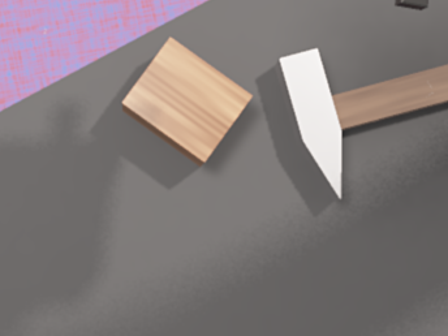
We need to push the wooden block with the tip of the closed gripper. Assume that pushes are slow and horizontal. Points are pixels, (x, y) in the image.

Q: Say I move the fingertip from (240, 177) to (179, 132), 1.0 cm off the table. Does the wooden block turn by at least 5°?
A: Yes
